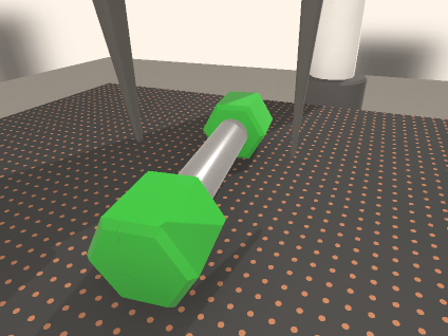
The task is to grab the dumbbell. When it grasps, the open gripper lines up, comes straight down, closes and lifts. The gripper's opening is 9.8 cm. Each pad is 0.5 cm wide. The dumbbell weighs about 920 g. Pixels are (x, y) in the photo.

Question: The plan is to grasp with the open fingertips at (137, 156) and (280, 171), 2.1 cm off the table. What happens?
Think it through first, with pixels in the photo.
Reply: Way in: clear.
The fingers overlap it by 1.3 cm from their tips.
Width at the pads: 2.3 cm
Once gripped, the pads press on it head-on.
Weight: about 920 g
Center of mass: (211, 163), 0.2 cm horizontally from the middle of where it's gripped
The pads can hold that.
Answer: It's held firmly, and lifts cleanly.
